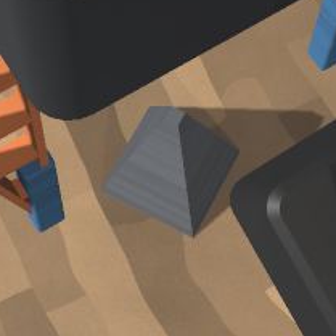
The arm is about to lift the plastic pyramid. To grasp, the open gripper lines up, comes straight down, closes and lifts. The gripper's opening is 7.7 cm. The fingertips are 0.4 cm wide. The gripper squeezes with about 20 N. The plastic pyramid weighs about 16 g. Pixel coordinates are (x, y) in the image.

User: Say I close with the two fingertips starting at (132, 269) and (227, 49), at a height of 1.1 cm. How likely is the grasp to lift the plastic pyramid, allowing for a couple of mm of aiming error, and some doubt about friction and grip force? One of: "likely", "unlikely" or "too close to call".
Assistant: likely
